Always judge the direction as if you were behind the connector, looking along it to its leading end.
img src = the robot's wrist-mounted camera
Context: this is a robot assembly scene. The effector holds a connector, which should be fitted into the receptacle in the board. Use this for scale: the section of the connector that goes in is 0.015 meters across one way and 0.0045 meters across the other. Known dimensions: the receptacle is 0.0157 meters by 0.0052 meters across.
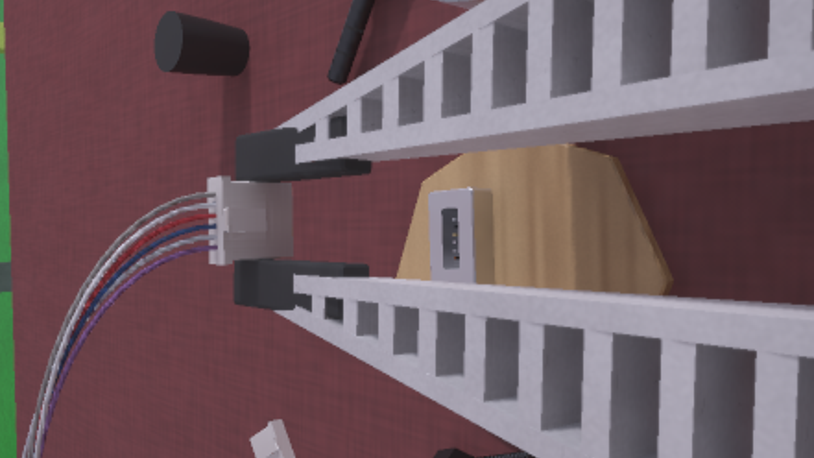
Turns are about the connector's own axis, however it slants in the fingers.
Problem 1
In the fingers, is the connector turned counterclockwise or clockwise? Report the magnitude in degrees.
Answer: counterclockwise, 1°
